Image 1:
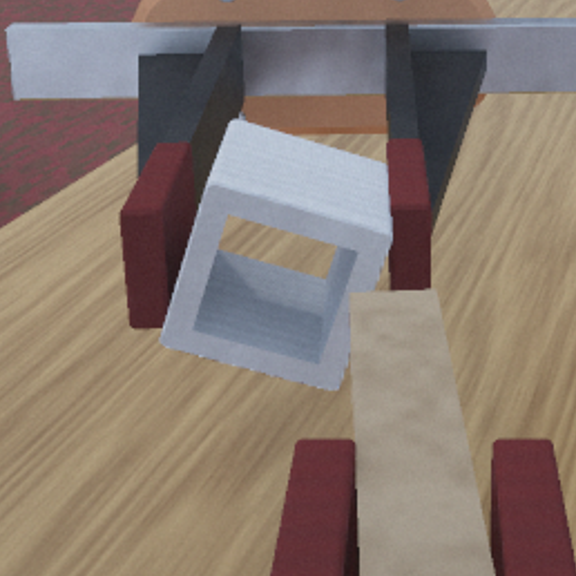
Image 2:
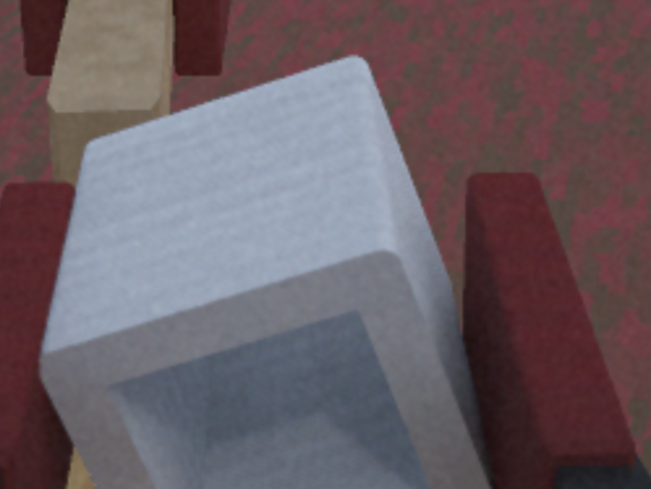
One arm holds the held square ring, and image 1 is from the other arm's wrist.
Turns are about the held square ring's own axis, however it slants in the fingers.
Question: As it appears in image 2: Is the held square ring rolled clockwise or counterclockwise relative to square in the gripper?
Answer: Counterclockwise
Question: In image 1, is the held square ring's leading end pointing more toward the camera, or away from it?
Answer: Toward
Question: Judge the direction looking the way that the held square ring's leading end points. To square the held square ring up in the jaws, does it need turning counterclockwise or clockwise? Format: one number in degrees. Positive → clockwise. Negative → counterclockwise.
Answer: 19
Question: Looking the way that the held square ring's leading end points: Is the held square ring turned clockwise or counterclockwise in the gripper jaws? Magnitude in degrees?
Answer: Counterclockwise, 19°
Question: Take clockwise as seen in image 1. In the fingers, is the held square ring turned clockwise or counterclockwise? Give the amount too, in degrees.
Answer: Clockwise, 19°
